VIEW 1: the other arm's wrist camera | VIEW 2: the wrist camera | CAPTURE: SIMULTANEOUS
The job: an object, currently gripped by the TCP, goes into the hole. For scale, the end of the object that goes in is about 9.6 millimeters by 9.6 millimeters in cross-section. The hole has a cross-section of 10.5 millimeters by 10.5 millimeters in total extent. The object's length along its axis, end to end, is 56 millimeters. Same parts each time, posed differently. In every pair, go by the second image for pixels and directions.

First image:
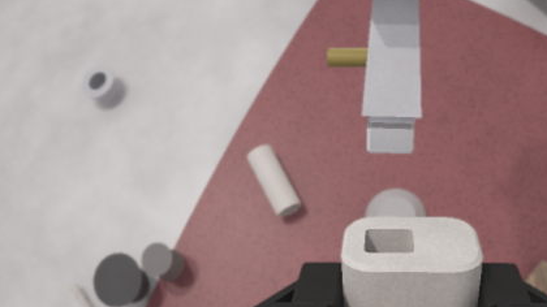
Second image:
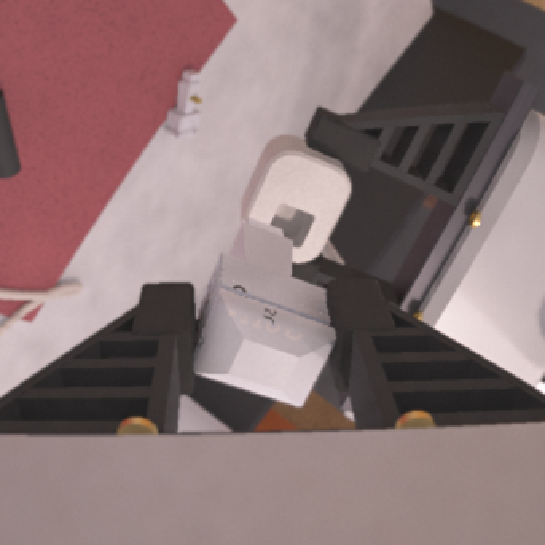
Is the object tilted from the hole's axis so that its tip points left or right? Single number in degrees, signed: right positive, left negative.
1
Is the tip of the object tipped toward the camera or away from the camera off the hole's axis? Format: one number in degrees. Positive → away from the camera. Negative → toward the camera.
2
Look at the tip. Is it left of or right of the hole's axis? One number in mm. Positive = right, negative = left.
-8.7
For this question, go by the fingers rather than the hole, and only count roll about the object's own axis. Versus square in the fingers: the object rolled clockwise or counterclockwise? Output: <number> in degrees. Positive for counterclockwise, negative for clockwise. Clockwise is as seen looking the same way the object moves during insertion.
-22
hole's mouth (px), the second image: [290, 226]
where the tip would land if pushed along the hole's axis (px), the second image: [255, 212]
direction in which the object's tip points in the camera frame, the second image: [0.01, -0.51, 0.86]

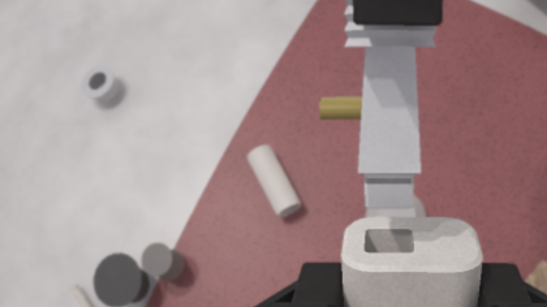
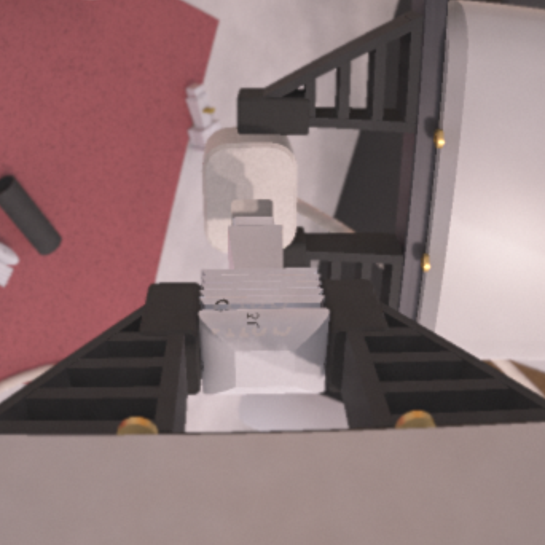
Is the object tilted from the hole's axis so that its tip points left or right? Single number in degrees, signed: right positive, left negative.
0
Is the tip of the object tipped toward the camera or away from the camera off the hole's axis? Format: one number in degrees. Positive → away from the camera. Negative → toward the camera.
0
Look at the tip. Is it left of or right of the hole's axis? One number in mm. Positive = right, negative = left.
0.0
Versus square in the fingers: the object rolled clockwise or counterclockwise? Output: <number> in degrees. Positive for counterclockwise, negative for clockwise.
0
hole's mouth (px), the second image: [252, 218]
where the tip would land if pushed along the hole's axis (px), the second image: [252, 218]
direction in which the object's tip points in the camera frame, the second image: [-0.02, -0.55, 0.84]

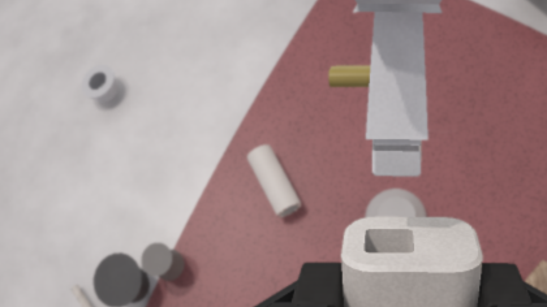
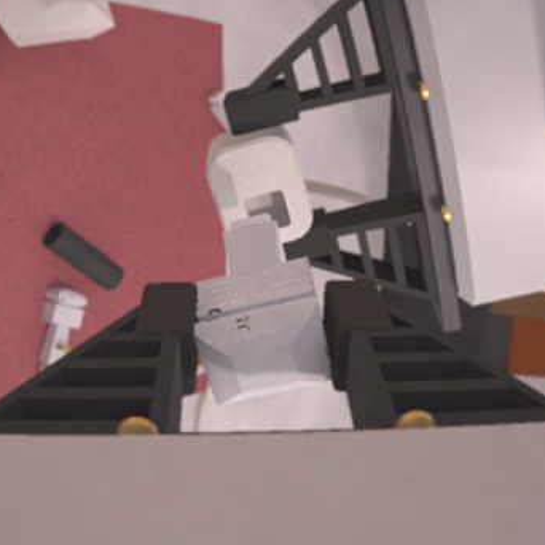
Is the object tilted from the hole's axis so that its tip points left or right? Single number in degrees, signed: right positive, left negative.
0
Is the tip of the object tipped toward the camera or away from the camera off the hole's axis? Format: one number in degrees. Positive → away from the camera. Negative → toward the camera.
0
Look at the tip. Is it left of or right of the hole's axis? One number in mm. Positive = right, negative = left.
-4.0
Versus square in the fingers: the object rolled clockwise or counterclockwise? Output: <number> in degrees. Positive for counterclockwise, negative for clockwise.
14
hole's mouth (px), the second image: [267, 212]
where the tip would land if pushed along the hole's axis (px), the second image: [252, 210]
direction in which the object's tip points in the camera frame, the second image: [-0.02, -0.55, 0.84]

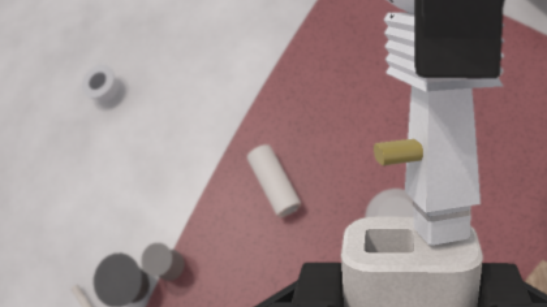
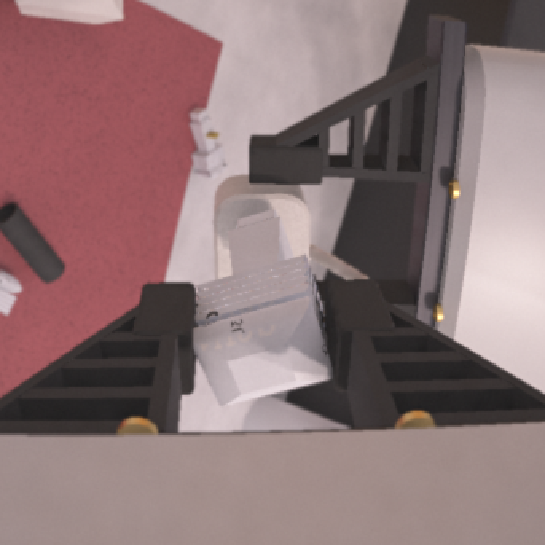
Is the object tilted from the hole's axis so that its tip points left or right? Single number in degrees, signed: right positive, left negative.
3
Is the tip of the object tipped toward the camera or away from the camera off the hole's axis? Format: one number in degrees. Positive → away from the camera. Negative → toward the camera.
-2
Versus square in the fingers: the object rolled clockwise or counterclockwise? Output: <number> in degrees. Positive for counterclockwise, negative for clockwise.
18
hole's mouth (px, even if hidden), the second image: [264, 270]
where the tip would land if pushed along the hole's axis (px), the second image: [261, 228]
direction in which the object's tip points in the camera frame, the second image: [0.03, -0.56, 0.82]

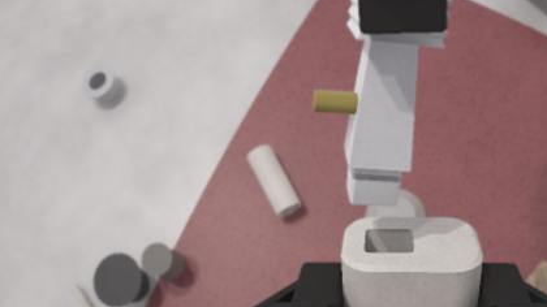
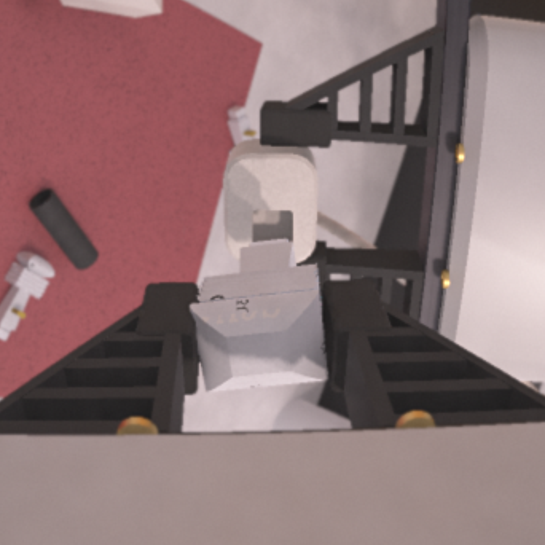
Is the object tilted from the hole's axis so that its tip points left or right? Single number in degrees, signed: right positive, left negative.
1
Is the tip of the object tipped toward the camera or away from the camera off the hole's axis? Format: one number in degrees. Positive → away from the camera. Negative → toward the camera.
7
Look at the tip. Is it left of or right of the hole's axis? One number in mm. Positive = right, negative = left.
-0.1
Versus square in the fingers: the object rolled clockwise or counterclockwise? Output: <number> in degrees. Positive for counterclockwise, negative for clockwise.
8
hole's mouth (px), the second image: [272, 229]
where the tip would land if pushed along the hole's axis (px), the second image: [271, 243]
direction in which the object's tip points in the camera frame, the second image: [0.08, -0.40, 0.91]
